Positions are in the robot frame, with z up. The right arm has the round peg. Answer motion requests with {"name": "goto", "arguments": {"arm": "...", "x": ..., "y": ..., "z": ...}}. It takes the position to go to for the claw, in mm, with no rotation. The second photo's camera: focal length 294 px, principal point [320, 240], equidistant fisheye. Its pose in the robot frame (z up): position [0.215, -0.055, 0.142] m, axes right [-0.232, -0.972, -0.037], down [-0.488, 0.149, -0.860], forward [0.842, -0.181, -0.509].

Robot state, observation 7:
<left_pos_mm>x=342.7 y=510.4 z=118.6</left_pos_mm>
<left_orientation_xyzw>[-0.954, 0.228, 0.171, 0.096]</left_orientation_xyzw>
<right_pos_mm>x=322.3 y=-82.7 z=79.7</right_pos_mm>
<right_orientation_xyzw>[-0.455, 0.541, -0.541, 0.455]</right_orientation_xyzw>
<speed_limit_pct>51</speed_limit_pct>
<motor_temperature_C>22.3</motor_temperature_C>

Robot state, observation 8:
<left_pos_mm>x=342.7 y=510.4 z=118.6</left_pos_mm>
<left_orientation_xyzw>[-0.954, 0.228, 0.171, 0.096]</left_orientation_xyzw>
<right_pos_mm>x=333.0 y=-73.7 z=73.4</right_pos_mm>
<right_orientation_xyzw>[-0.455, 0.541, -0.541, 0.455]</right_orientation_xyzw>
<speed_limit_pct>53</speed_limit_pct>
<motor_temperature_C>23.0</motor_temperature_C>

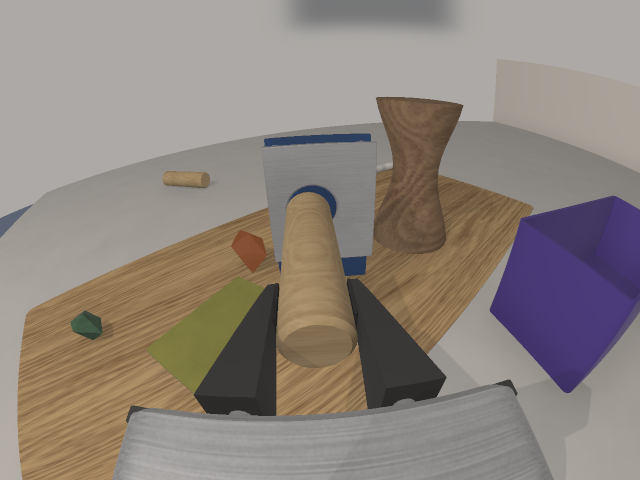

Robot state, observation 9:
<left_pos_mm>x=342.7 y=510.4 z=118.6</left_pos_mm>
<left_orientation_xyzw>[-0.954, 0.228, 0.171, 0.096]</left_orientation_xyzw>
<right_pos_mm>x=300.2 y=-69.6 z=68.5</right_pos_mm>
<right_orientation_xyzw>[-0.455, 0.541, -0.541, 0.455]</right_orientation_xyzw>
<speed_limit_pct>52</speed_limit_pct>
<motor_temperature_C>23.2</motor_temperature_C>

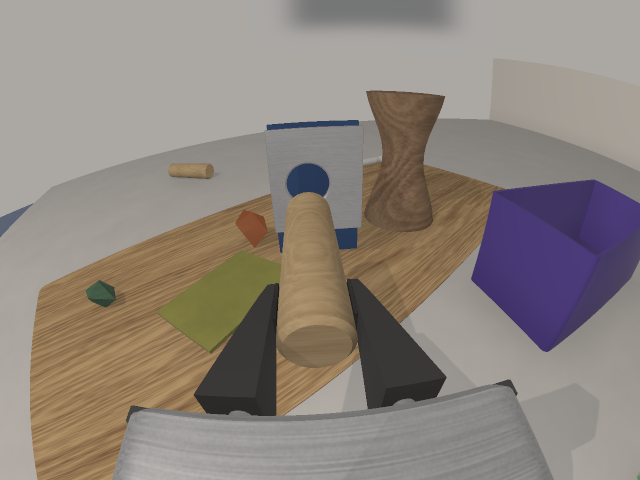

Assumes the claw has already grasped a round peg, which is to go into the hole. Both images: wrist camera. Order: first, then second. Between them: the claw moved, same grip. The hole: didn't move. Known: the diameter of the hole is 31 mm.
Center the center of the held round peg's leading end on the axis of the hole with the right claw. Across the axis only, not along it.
{"name": "goto", "arguments": {"arm": "right", "x": 300.0, "y": -70.6, "z": 70.2}}
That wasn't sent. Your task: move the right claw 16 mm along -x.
{"name": "goto", "arguments": {"arm": "right", "x": 284.2, "y": -69.6, "z": 68.5}}
